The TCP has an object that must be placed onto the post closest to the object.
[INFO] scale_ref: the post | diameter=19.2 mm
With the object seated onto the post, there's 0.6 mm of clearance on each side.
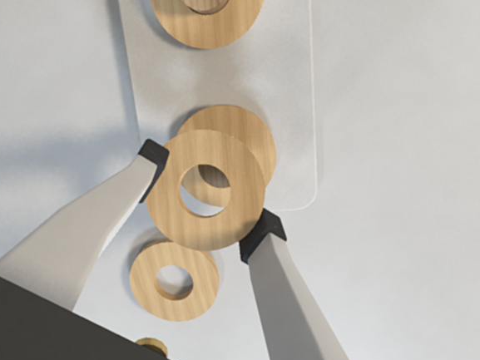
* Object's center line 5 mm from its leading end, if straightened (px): (204, 193)
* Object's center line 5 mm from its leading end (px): (203, 191)
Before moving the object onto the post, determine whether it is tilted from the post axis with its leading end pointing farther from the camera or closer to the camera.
Farther
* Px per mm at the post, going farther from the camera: 2.4
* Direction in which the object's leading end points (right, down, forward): [0.13, -0.11, 0.99]
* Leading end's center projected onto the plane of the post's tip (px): (209, 180)
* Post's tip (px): (221, 165)
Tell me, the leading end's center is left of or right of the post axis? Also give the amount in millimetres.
Left, 2.5 mm
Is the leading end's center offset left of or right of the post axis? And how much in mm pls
Left, 2.5 mm
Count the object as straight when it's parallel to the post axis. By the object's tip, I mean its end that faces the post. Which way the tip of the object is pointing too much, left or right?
It points too much to the right.
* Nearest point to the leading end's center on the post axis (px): (218, 174)
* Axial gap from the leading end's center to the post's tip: 12.6 mm
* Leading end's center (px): (205, 189)
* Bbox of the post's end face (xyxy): [197, 142, 244, 188]
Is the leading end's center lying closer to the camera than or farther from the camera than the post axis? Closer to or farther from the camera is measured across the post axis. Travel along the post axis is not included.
Farther
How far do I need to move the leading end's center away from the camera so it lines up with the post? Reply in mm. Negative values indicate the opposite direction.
-7.5
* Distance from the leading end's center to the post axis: 7.9 mm
